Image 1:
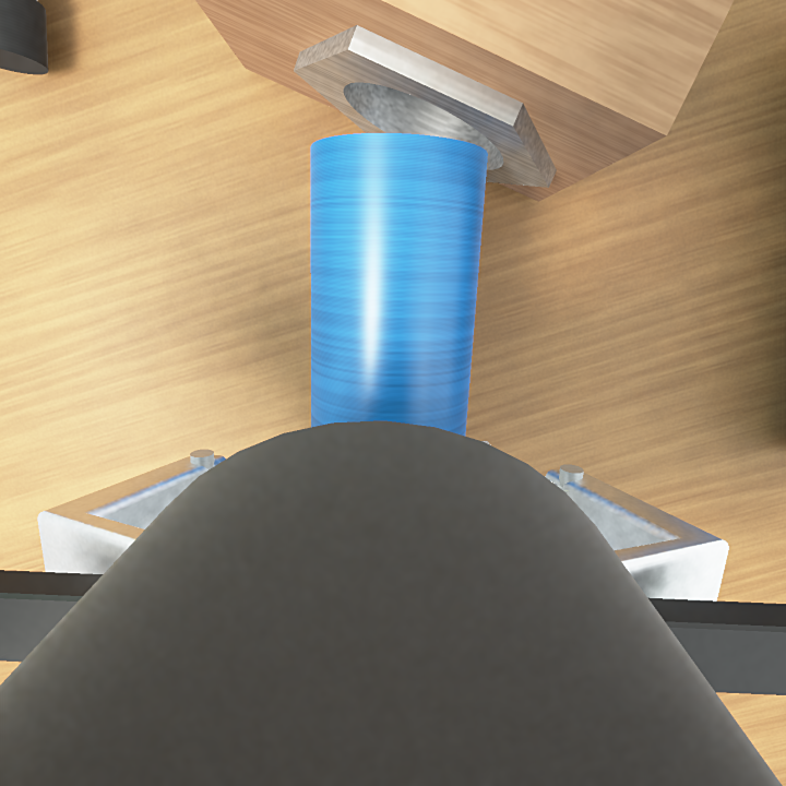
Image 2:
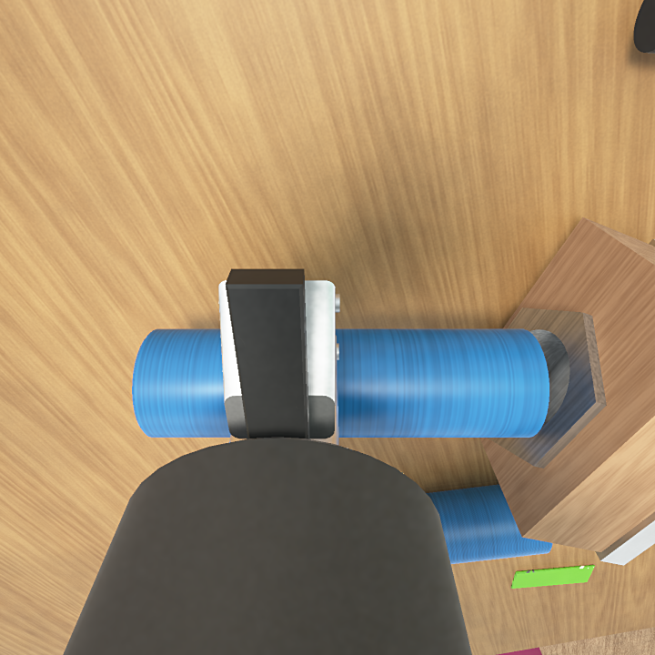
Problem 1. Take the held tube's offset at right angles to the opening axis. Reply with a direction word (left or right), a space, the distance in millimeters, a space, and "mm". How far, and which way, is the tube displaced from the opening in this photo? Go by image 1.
left 2.9 mm

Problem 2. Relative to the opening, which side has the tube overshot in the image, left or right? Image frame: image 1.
Left

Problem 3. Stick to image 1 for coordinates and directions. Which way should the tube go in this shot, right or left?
It should go right.

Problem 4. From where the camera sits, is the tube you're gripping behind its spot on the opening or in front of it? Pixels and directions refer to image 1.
In front

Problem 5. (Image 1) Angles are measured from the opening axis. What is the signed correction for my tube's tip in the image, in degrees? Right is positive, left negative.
21°

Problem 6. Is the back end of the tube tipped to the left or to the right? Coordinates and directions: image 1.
right

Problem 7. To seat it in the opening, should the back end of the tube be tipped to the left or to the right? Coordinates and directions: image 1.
left
